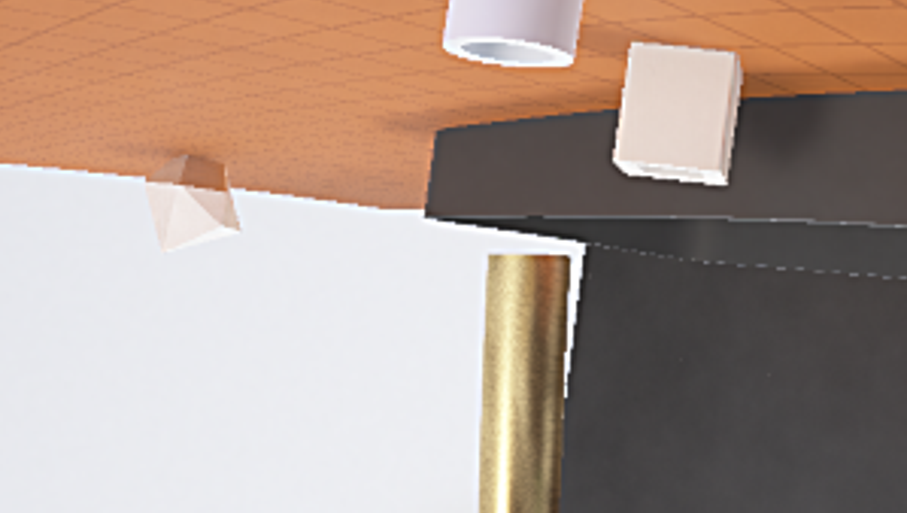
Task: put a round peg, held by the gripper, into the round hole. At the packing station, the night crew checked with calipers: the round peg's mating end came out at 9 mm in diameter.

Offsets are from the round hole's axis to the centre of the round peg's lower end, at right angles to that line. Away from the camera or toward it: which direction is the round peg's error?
Away from the camera.
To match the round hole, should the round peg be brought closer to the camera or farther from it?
Closer
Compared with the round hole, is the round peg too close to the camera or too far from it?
Too far
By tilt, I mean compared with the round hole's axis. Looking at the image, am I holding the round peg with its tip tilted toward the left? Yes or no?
Yes
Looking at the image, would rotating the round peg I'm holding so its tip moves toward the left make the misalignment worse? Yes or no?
Yes
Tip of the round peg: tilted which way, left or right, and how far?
4° to the left
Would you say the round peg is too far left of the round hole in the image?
No
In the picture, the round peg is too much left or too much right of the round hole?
Too much right
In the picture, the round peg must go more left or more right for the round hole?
More left
